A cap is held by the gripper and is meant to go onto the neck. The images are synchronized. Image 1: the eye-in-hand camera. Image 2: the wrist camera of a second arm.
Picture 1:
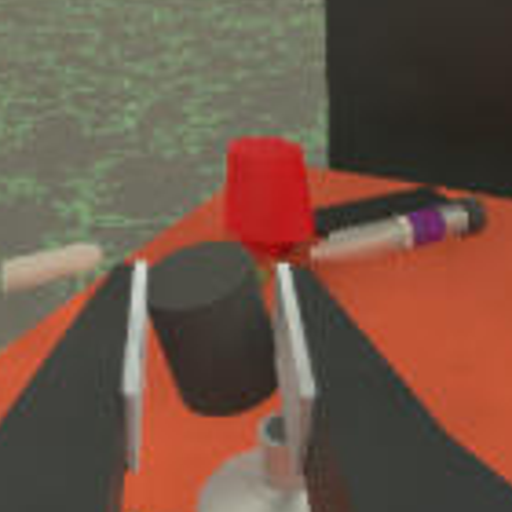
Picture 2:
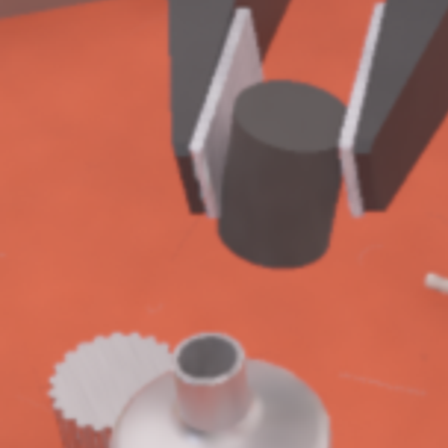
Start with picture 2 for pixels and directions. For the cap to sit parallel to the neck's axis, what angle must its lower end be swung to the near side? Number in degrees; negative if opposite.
-2
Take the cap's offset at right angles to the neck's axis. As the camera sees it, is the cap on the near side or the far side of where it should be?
the far side
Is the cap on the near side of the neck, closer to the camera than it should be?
No
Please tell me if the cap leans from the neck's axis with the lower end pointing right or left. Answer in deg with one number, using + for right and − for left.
-13
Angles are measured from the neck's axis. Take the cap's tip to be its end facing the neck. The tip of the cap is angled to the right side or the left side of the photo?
It is angled to the left side.
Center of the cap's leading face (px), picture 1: (231, 381)
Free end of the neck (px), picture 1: (289, 428)
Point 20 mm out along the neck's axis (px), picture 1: (288, 334)
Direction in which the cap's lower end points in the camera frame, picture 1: [0.28, 0.77, 0.57]
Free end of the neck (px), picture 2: (207, 357)
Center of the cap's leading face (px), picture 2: (273, 234)
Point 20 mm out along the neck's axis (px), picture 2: (191, 261)
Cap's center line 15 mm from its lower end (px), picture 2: (287, 152)
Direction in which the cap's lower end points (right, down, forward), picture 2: [-0.17, 0.66, 0.73]
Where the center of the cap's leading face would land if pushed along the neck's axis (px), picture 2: (282, 319)
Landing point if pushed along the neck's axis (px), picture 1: (236, 465)
